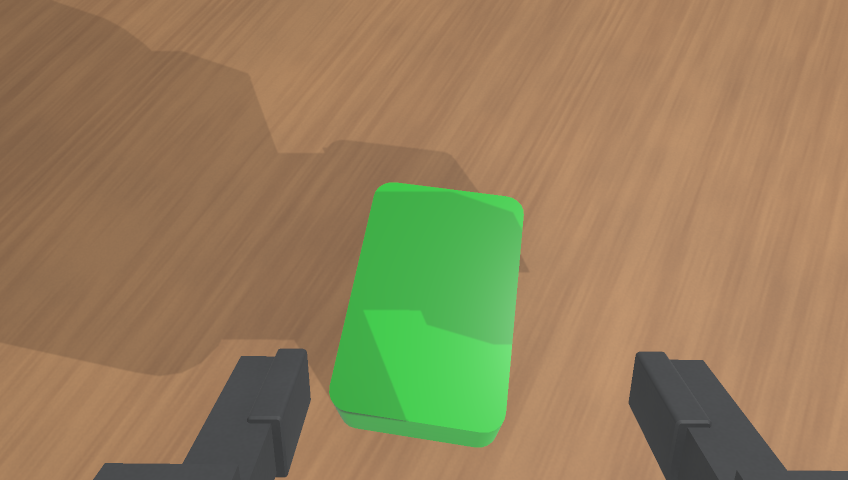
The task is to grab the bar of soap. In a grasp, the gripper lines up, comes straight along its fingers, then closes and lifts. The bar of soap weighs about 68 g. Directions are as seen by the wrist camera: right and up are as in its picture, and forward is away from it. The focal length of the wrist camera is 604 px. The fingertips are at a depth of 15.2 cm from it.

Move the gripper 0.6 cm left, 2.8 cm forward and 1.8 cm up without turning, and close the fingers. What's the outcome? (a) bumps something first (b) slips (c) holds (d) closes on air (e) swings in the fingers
c

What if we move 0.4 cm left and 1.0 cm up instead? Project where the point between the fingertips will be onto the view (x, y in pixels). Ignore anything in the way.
(455, 337)
